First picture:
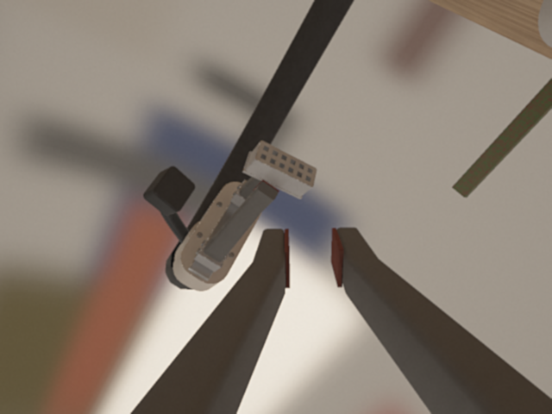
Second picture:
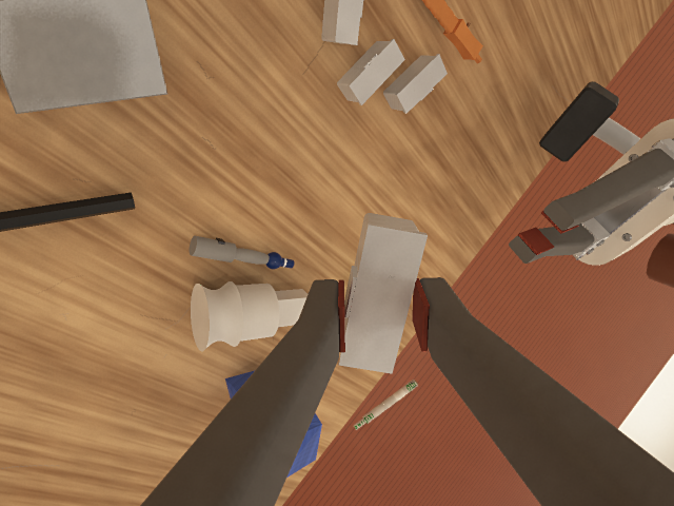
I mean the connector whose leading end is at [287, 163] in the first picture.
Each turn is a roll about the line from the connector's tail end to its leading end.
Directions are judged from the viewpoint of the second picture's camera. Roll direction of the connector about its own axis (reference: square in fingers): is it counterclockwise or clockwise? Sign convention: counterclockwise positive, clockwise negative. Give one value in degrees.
-12
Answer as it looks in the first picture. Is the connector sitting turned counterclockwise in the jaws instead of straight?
yes
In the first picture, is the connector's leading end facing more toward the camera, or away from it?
toward
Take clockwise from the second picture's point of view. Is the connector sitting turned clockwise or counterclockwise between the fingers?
clockwise
